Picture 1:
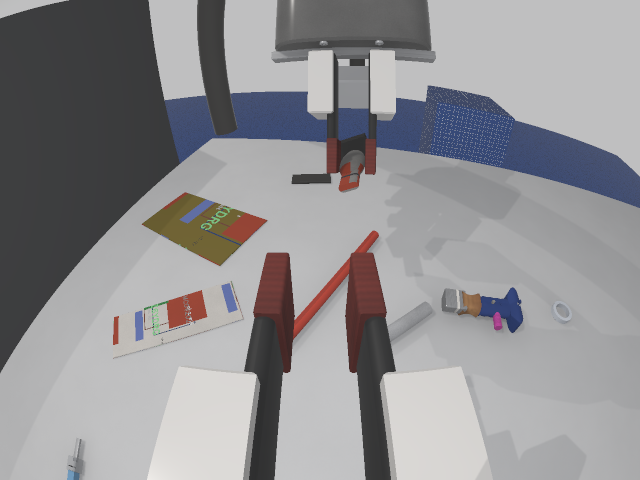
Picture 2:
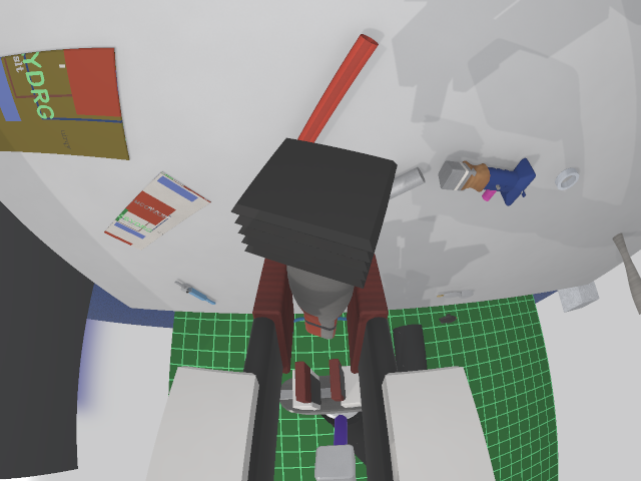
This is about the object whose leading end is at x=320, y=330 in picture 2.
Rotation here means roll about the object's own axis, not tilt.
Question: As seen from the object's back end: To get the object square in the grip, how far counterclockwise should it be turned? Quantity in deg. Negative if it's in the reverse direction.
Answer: 19.7

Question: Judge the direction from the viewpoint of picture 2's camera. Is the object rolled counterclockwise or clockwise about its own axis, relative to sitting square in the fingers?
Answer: clockwise

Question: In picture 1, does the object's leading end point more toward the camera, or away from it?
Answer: toward

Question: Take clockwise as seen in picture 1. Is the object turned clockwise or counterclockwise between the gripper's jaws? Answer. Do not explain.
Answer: counterclockwise
